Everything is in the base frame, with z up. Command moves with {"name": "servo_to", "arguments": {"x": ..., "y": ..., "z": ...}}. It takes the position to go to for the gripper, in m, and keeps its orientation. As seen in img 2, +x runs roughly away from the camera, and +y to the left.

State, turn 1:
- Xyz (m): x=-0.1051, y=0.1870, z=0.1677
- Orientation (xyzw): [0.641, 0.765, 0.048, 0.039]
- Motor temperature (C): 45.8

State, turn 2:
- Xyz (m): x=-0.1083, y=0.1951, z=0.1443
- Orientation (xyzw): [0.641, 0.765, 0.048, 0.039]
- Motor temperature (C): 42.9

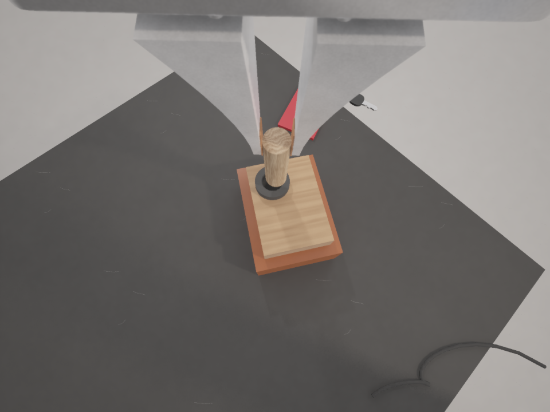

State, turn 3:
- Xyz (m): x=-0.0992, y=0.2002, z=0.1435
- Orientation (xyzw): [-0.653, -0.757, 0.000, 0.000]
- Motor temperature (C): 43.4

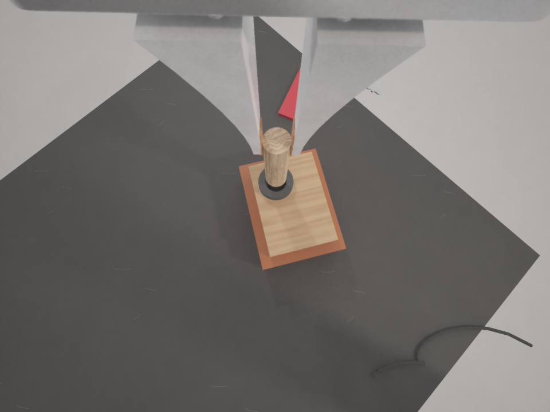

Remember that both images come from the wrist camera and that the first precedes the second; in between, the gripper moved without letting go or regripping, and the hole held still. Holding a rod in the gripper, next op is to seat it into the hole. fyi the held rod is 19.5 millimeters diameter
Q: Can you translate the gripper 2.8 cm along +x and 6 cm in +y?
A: {"name": "servo_to", "arguments": {"x": -0.0712, "y": 0.2602, "z": 0.1435}}
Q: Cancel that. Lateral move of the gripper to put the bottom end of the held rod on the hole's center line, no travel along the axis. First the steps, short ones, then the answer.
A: Now at x=-0.0992, y=0.2002, z=0.1435
Move by x=-0.0003, y=0.0000, z=0.0000
x: -0.0992 - 0.0003 = -0.0995
y: 0.2002 + 0.0000 = 0.2002
z: 0.1435 + 0.0000 = 0.1435
Answer: {"name": "servo_to", "arguments": {"x": -0.0995, "y": 0.2002, "z": 0.1435}}
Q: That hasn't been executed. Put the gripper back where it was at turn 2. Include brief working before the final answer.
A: Now at x=-0.0992, y=0.2002, z=0.1435
Move by x=-0.0091, y=-0.0051, z=0.0008
x: -0.0992 - 0.0091 = -0.1083
y: 0.2002 - 0.0051 = 0.1951
z: 0.1435 + 0.0008 = 0.1443
Answer: {"name": "servo_to", "arguments": {"x": -0.1083, "y": 0.1951, "z": 0.1443}}
